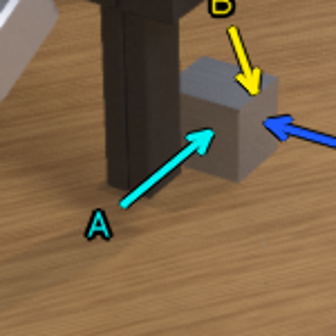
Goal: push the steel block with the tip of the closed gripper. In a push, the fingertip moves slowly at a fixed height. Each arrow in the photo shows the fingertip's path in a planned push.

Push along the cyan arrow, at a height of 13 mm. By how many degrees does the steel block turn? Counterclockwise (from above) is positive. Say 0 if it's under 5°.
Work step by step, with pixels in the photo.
The push goes from (123, 204) to (209, 133).
In the photo, it goes mostly right.
The center of mass is at (220, 118). Projected to the push's height, it's at (220, 123).
The push's line passes through the center of mass.
Pushing right, through the center of mass, slides it with almost no turn.
Answer: 0
